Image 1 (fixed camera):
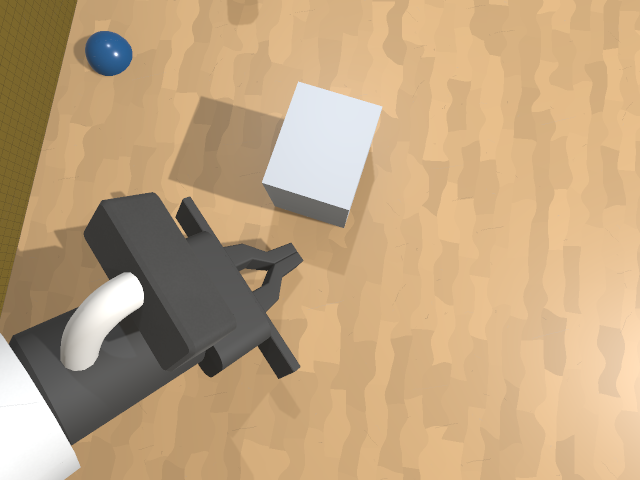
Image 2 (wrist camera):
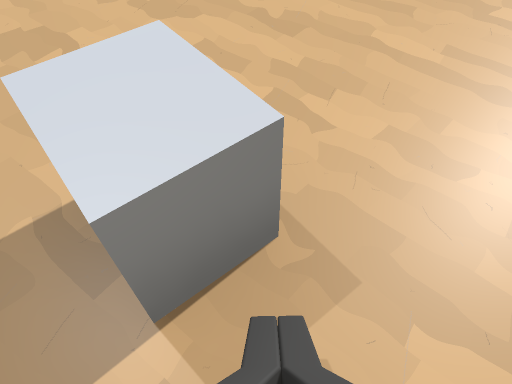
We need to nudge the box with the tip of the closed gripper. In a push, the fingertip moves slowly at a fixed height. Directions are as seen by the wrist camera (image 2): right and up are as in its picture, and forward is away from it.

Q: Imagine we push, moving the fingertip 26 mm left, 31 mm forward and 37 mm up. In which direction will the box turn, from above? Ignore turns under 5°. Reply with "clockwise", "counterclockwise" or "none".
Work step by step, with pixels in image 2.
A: The push goes from (277, 336) to (205, 209).
In image 2, it goes mostly up.
The center of mass is at (156, 166). Projected to the push's height, it's at (166, 196).
The push's line passes right of the center of mass.
Pushing up, right of the center of mass, turns it counterclockwise.
Answer: counterclockwise

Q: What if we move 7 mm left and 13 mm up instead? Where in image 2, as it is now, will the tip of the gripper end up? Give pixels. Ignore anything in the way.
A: (254, 294)

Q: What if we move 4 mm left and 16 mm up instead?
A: (262, 285)
